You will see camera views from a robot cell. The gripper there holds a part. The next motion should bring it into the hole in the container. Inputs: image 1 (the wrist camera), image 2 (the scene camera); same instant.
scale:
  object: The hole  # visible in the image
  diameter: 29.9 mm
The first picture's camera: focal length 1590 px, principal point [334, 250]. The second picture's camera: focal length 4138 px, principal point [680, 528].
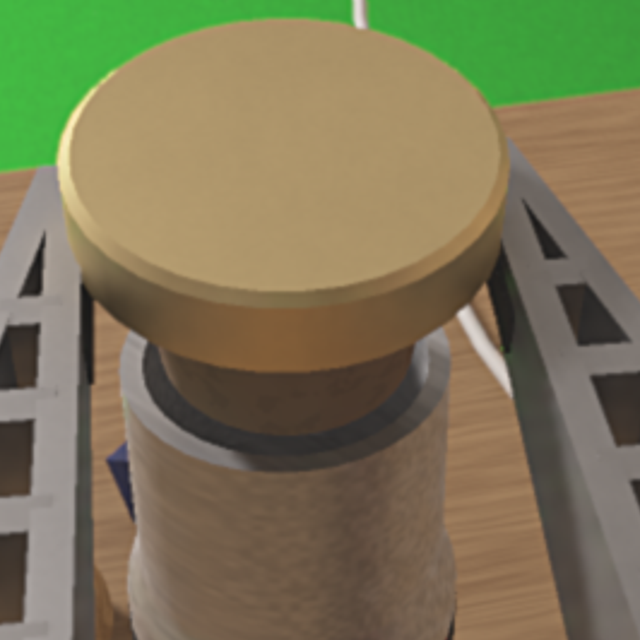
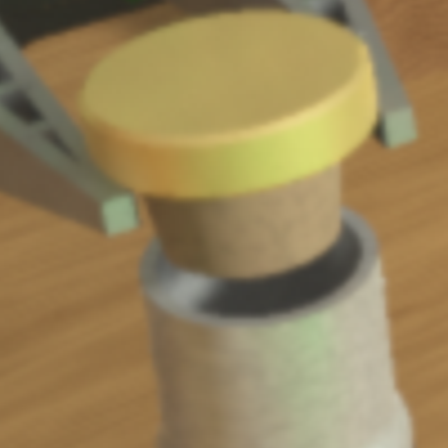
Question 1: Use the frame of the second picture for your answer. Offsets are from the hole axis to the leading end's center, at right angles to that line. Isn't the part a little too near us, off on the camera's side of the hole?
No
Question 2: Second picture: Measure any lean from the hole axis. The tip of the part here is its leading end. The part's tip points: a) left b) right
b
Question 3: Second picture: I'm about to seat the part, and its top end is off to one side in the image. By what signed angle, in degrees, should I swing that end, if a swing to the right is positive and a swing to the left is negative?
2°
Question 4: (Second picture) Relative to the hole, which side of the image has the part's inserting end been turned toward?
Right
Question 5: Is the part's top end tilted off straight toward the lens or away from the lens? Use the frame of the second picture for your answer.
Away from the lens, 6 degrees.
